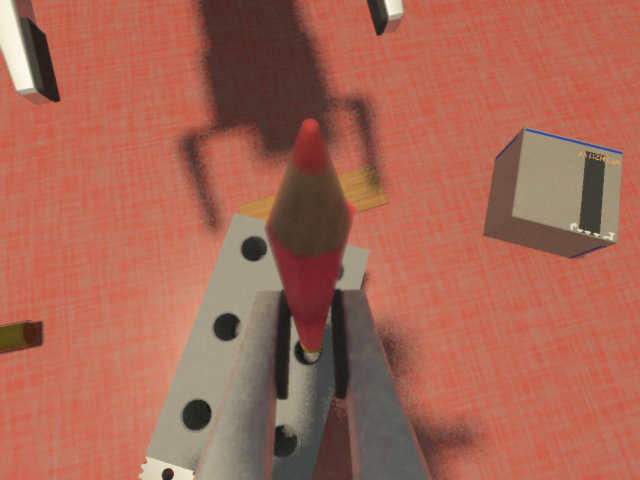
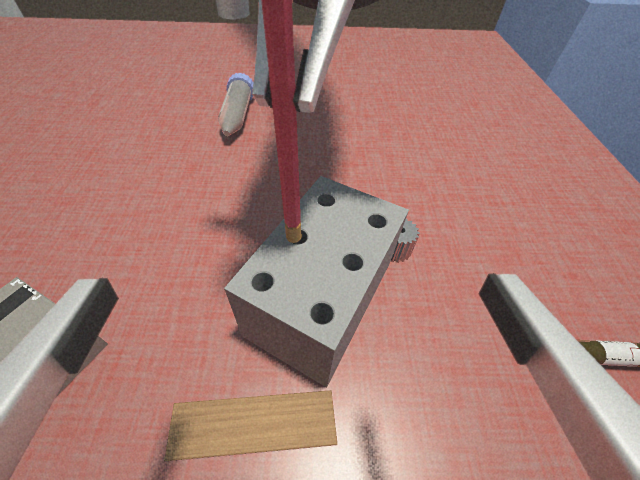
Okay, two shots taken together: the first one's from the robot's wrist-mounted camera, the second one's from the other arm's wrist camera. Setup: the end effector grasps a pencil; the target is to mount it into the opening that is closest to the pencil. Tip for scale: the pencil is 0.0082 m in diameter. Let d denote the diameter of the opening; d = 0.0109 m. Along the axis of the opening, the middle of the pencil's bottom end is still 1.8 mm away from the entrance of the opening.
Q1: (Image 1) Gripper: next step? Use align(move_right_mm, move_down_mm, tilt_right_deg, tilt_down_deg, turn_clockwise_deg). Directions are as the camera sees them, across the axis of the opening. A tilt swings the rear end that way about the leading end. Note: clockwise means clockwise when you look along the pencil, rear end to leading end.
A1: align(-1.3, 3.0, 0, 4, 0)
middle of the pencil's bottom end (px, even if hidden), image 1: (311, 342)
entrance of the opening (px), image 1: (308, 350)
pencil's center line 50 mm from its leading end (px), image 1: (311, 325)
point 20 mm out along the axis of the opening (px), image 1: (307, 350)
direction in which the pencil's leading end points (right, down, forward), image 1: [-0.03, 0.33, 0.94]
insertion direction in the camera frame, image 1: [-0.03, 0.27, 0.96]
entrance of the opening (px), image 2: (297, 236)
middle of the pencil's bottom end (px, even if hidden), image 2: (293, 237)
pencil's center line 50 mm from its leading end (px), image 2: (288, 167)
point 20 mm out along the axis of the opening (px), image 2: (297, 210)
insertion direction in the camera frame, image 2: [-0.02, 0.63, 0.77]
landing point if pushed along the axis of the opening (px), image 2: (293, 239)
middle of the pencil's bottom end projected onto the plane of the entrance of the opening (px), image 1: (311, 342)

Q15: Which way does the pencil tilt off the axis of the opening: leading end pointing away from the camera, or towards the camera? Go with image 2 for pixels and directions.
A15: away
